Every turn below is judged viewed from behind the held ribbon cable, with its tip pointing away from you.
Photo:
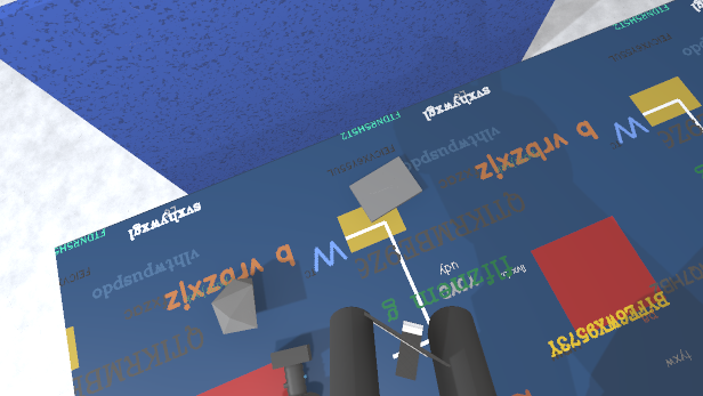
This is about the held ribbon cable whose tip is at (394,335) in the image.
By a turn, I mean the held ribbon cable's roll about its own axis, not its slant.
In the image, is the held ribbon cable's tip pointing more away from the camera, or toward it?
Away
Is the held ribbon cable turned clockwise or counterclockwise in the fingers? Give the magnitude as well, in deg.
31° clockwise
